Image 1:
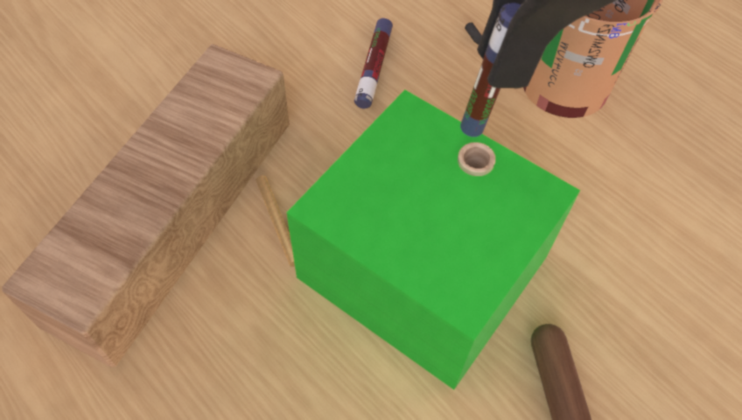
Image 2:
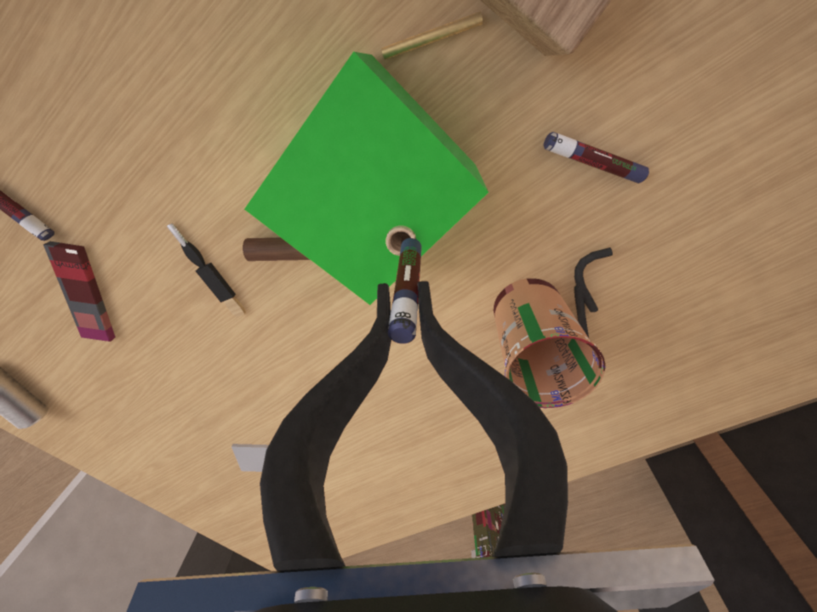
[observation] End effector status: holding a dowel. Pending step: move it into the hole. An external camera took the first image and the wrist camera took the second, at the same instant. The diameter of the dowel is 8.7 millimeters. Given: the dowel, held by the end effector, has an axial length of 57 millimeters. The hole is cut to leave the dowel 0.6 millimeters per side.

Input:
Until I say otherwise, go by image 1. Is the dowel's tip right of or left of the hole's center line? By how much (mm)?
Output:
left, 4.4 mm
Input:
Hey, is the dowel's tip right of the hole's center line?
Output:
no
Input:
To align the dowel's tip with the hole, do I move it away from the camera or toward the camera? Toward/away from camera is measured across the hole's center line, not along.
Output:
toward
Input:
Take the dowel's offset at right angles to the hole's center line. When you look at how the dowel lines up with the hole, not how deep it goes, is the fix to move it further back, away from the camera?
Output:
No
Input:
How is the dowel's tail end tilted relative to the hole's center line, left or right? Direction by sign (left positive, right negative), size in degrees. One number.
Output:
-5
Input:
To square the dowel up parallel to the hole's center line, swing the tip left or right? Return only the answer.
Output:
right
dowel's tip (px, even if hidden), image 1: (471, 129)
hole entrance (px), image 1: (477, 156)
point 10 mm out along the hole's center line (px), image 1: (481, 140)
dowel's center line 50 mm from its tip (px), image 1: (509, 27)
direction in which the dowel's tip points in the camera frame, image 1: [-0.11, 0.51, 0.85]
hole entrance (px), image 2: (400, 242)
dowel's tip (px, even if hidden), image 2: (411, 246)
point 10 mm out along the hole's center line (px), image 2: (399, 251)
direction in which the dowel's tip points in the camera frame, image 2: [0.06, -0.61, 0.79]
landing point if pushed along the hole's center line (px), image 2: (412, 236)
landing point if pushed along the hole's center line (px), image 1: (467, 146)
